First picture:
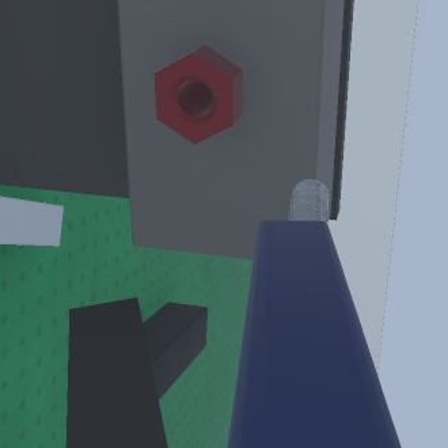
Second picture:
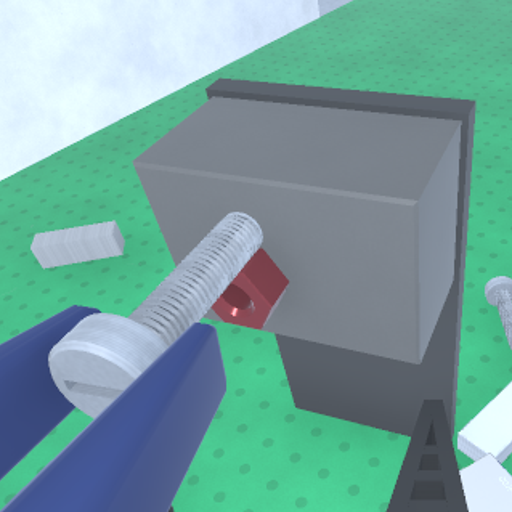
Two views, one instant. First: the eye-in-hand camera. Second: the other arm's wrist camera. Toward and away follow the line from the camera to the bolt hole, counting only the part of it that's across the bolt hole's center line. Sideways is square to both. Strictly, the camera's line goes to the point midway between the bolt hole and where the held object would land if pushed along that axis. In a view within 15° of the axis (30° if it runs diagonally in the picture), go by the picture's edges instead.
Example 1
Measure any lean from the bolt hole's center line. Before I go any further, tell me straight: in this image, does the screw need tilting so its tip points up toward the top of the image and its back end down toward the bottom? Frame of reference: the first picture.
No
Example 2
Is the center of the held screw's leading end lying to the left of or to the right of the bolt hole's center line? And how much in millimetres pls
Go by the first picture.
Right, 28.2 mm
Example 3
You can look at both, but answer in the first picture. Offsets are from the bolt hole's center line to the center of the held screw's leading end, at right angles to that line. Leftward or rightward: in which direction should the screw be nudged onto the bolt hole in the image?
Leftward
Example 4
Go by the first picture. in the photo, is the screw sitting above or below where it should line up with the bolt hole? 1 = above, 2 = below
2
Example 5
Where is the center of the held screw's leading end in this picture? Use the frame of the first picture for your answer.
[310, 194]
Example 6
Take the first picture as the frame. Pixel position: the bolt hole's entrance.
[192, 100]
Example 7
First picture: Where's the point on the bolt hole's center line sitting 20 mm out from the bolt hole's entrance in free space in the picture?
[162, 124]
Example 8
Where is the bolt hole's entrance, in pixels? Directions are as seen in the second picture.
[232, 300]
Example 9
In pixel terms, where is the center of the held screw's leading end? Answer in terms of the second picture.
[243, 231]
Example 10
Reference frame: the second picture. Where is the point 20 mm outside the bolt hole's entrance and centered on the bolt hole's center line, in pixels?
[186, 360]
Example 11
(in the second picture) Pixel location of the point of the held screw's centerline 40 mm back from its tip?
[110, 381]
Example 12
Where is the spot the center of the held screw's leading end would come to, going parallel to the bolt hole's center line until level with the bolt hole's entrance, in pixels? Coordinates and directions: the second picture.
[267, 203]
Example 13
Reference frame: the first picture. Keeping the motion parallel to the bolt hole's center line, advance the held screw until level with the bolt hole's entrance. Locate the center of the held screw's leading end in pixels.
[317, 179]
